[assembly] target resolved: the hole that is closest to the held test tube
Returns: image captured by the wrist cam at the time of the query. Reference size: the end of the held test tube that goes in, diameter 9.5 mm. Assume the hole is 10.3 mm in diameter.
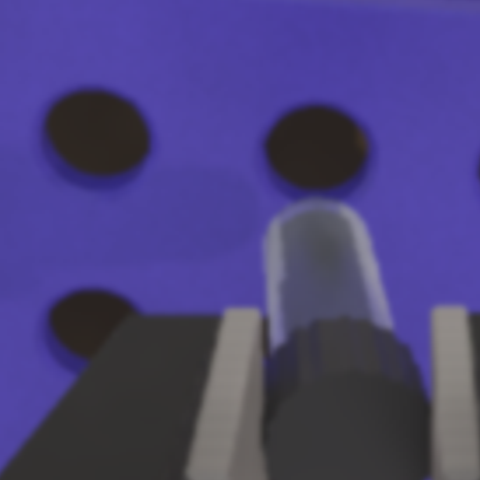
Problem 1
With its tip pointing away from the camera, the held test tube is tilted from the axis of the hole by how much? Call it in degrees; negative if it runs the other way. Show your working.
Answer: If it were straight, the held test tube would be seen about 25° from end-on
It's seen about 20° from end-on
Its tail end leans 25 - 20 = 5° toward the camera, so its tip points away from the camera
So: 5
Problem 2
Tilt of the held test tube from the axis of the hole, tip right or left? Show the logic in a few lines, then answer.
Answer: Tip at (316, 245)
30 mm back along its center line: (340, 385)
If it were straight, that would be at (316, 419)
The difference has a component of 23.6 px right
At about 13.73 px/mm, that's 23.6 / 13.73 = 1.7 mm
Its tail end leans asin(1.7 / 30) = 3° that way, so its tip points left
So: Left
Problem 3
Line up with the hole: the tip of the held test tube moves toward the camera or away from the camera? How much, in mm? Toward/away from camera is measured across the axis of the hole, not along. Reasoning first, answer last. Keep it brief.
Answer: Tip at (316, 245), hole at (316, 159)
Gap along the axis ≈ 10.8 mm
Pushed straight in, it lands at (316, 197)
Its miss has a component of 37.6 px away from the camera
Scale that way ≈ 9.78 px/mm
Offset = 37.6 / 9.78 = 3.8 mm
So: Toward, 3.8 mm
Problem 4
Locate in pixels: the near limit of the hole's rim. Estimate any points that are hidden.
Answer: (316, 107)
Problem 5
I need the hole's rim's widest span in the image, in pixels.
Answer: 109 px
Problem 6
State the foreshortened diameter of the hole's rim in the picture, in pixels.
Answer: 101 px
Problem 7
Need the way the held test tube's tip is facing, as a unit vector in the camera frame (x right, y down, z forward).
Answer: [-0.12, -0.40, 0.91]
